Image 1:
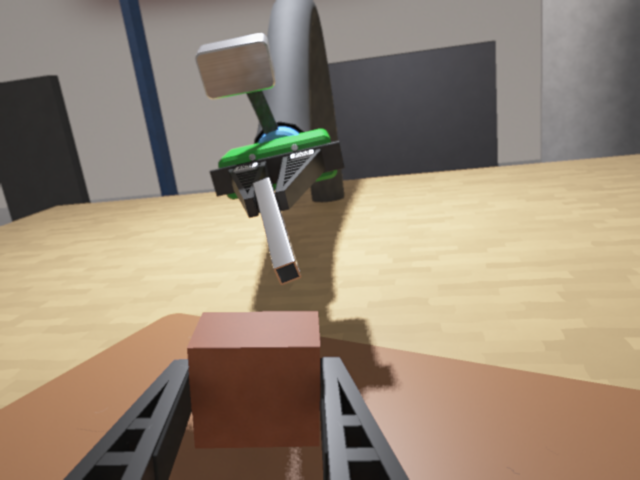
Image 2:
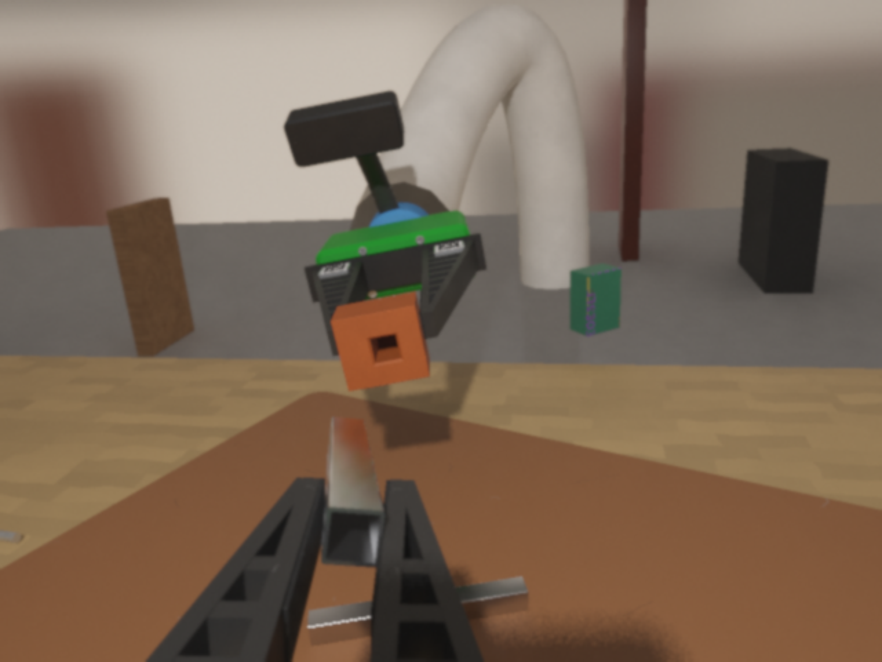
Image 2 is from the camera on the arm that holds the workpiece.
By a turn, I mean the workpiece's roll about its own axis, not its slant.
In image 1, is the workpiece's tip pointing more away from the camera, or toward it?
toward

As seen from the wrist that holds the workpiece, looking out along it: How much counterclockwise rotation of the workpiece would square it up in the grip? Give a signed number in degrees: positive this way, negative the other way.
5

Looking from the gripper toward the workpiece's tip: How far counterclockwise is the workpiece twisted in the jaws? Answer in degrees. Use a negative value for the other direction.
-5

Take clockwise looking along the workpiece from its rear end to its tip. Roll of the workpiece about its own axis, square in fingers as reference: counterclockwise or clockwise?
clockwise
